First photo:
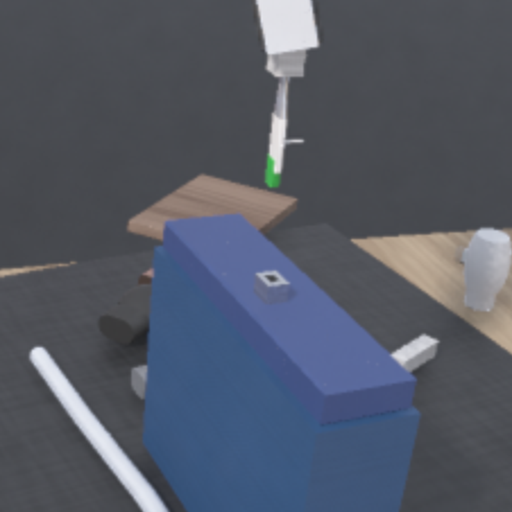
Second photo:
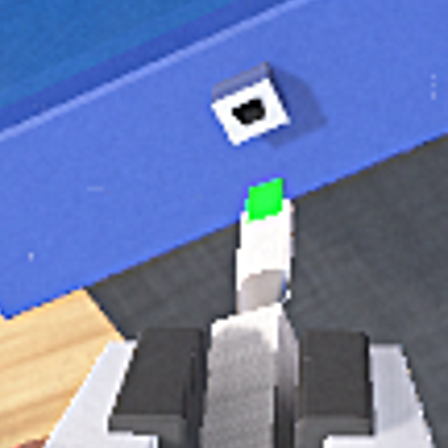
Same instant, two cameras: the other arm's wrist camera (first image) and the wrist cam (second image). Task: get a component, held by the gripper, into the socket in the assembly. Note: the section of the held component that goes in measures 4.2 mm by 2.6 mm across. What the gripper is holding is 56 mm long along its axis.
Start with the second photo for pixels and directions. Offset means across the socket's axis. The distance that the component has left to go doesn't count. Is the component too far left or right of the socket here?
right

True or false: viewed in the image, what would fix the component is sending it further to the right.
False

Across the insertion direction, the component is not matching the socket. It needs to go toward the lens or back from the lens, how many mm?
Back from the lens, 2.7 mm.

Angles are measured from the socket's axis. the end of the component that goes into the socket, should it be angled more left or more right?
left

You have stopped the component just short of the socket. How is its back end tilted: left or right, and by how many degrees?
Left, 2°

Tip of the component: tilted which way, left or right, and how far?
2° to the right
